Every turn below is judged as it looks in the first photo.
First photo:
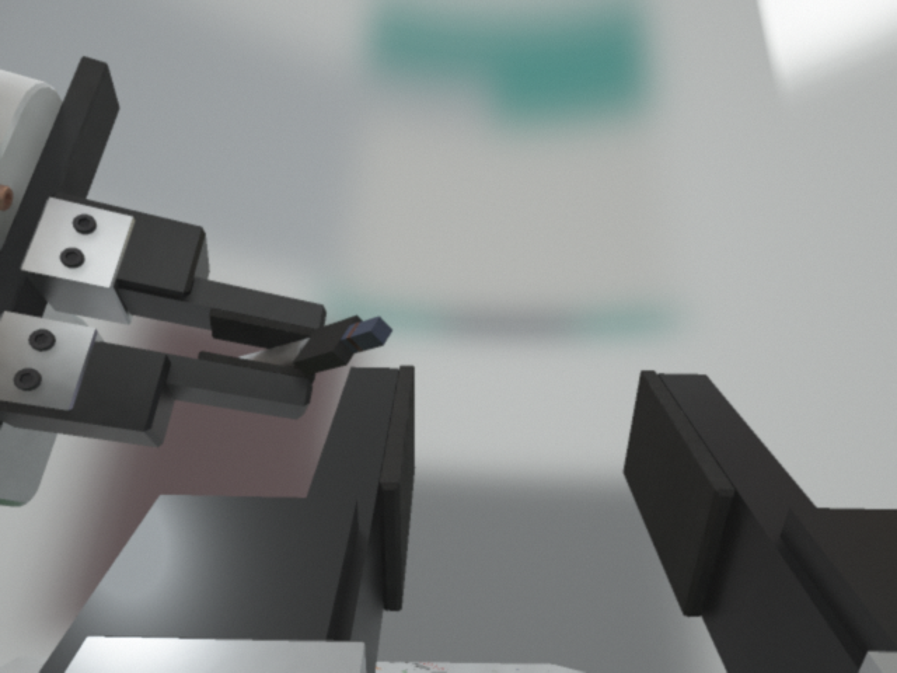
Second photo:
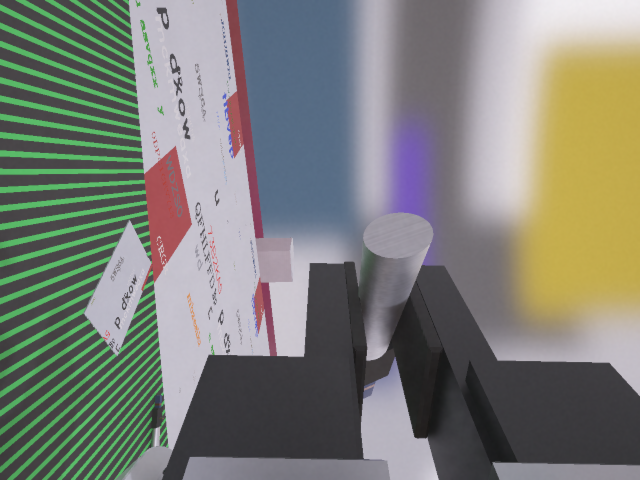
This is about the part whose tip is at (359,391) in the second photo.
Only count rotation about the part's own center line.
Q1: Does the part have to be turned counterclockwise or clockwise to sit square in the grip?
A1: Counterclockwise
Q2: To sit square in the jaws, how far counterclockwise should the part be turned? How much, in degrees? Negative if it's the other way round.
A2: 24.5
